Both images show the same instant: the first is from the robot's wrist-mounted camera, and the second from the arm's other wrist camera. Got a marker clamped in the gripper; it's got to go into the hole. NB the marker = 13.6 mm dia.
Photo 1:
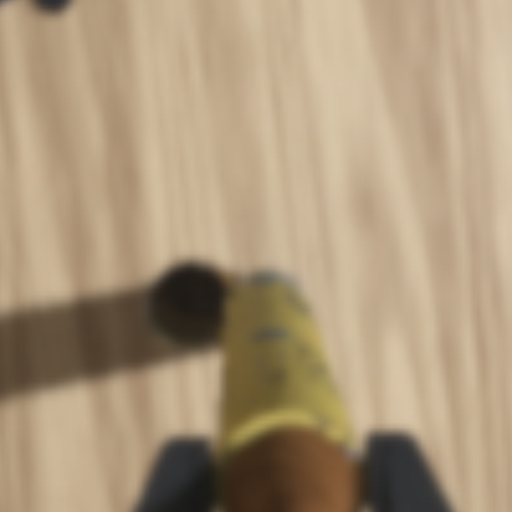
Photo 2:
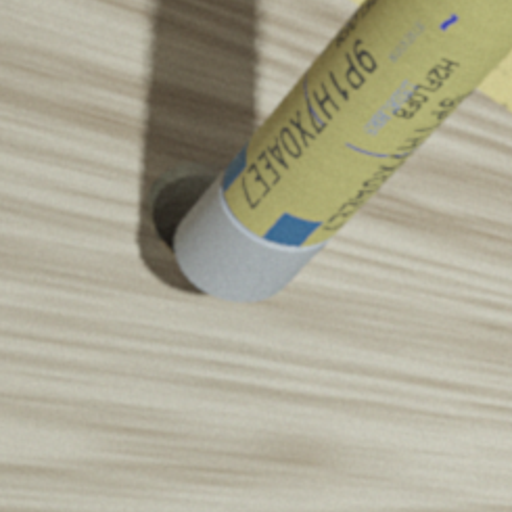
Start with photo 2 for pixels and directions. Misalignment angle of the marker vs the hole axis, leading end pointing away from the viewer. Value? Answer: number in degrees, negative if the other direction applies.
1.4

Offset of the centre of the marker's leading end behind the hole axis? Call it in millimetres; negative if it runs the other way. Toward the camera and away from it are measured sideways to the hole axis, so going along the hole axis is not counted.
-12.4

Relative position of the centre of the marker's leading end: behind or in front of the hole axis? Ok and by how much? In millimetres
12.4 mm in front

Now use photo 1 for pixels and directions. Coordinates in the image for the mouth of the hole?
(189, 304)

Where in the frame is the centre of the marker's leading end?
(267, 310)

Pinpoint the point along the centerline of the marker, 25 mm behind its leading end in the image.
(270, 333)

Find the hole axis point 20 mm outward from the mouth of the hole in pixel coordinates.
(182, 320)

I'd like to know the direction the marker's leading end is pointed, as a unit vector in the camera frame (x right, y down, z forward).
[0.01, -0.06, 1.00]

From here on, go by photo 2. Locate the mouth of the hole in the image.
(216, 215)

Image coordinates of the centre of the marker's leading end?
(234, 255)

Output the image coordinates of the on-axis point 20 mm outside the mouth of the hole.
(286, 132)

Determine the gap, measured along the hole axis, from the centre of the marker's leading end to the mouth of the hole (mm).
11.5

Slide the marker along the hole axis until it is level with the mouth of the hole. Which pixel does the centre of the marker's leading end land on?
(193, 301)

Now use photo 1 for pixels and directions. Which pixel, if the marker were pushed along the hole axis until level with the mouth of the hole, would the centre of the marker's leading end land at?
(267, 301)
